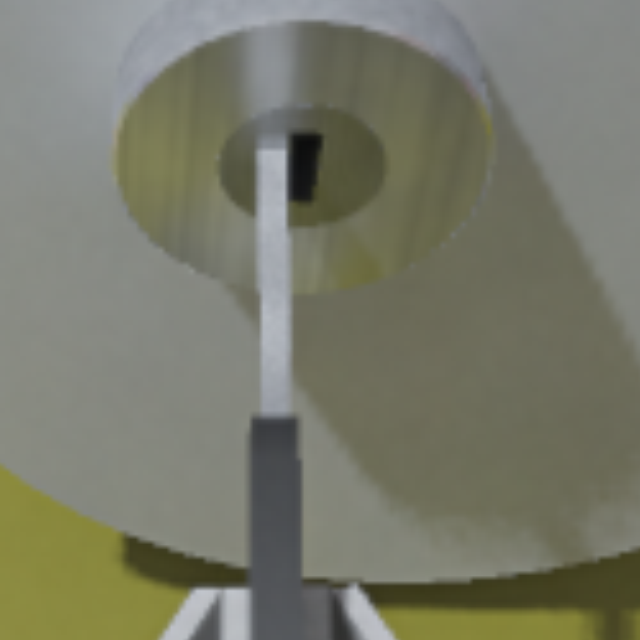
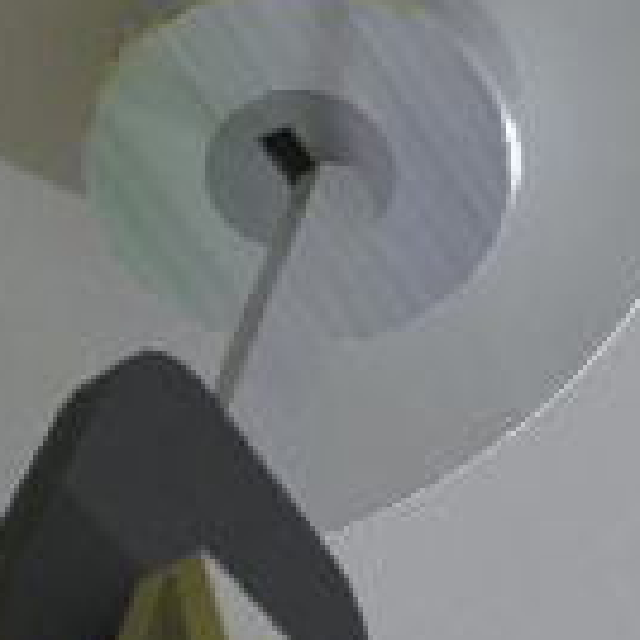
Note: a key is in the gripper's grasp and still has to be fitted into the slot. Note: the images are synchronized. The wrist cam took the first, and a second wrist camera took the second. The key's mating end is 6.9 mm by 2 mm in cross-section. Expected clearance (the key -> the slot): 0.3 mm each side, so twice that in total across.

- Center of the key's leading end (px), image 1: [273, 146]
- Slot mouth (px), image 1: [302, 167]
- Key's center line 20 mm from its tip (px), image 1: [275, 378]
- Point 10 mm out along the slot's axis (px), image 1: [305, 265]
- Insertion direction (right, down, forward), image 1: [-0.01, -0.70, 0.72]
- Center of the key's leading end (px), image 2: [349, 185]
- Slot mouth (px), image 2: [301, 172]
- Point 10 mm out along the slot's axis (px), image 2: [275, 279]
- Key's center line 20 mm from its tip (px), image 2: [278, 391]
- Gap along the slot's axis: 0.03 cm
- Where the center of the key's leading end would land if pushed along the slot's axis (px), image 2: [349, 183]
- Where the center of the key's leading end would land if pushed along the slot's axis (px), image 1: [273, 143]
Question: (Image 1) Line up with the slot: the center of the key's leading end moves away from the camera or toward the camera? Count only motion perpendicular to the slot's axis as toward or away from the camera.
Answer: Away
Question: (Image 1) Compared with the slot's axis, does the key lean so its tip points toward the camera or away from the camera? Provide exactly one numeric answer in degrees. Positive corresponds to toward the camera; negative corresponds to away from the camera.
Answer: +7.5
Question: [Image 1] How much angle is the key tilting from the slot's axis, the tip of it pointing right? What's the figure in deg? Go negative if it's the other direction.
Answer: +0.6
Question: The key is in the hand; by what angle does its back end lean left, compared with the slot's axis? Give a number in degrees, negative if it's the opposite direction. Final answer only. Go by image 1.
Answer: +0.6
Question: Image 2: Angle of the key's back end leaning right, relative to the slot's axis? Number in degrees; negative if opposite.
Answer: -5.0
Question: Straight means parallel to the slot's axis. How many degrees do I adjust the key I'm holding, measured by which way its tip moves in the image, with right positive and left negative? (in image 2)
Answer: -5.0°
